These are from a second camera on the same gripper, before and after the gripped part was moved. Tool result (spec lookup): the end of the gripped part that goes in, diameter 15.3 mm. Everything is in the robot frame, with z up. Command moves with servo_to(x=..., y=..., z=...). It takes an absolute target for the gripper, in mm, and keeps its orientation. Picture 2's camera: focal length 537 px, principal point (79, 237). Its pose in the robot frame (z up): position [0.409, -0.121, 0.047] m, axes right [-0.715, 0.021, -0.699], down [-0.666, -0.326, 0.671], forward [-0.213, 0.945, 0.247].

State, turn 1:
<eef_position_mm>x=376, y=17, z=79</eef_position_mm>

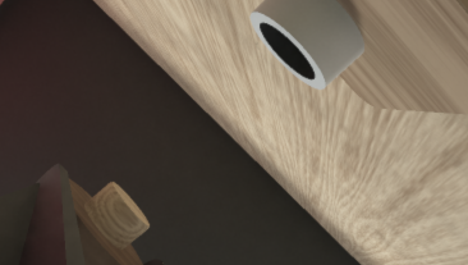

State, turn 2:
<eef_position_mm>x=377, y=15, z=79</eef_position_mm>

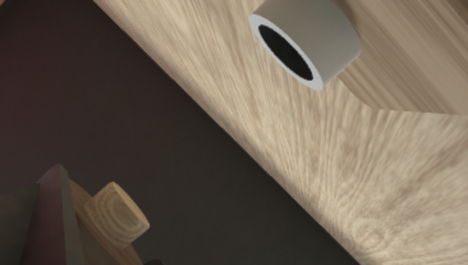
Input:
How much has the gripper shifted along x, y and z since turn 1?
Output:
x=1, y=-2, z=0

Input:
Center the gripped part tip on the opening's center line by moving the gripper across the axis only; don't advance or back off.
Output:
servo_to(x=378, y=13, z=79)
